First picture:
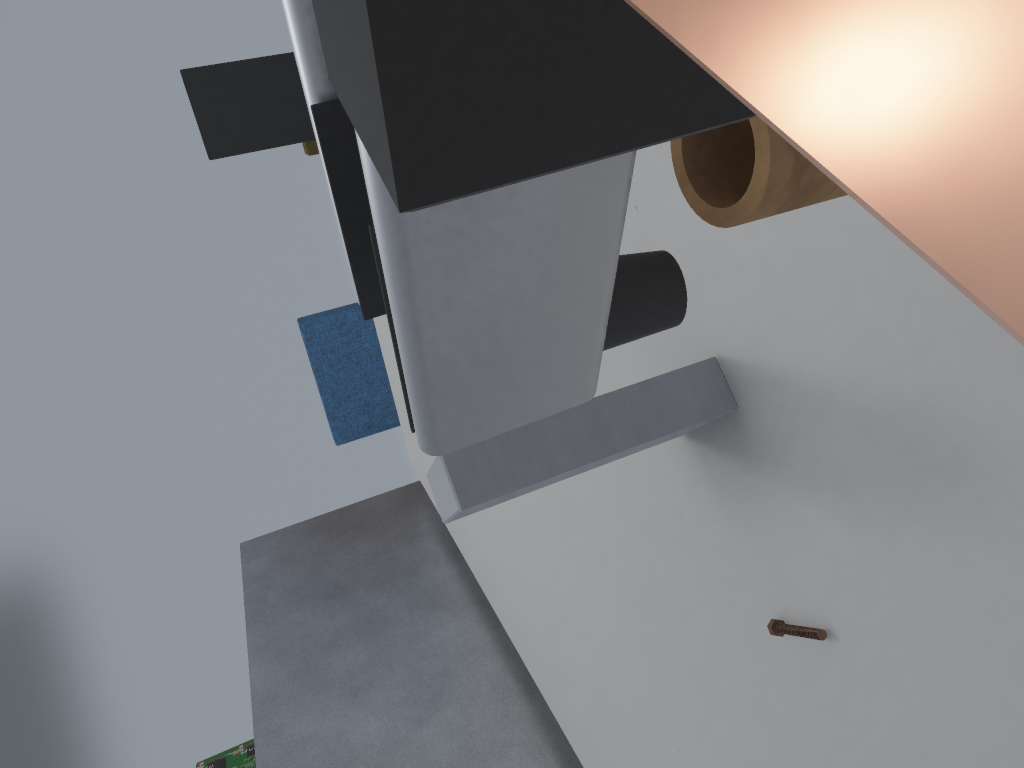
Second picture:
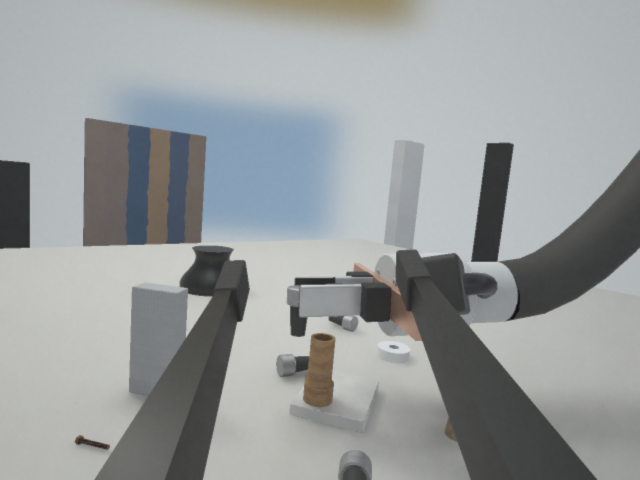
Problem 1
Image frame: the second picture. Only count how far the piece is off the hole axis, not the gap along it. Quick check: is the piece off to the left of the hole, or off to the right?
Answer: It's off to the left.

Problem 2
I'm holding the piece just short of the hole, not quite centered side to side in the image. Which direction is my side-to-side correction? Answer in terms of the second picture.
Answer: Rightward.

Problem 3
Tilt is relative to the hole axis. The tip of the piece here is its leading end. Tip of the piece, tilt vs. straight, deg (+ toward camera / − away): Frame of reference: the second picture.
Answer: 5°

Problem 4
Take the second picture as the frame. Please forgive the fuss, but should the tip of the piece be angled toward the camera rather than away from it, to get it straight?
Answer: No

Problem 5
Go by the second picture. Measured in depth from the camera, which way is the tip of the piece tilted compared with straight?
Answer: Toward the camera

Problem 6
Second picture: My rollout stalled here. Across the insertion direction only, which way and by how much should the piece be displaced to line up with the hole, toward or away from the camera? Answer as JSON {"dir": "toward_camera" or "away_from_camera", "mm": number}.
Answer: {"dir": "away_from_camera", "mm": 6.5}

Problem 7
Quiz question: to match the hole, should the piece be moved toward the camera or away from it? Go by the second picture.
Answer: Away from it

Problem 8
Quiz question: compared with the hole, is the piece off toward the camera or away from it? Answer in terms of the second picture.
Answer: Toward it

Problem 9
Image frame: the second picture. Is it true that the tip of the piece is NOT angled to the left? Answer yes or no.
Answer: yes

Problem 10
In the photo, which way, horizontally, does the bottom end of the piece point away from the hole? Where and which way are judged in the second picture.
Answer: Right
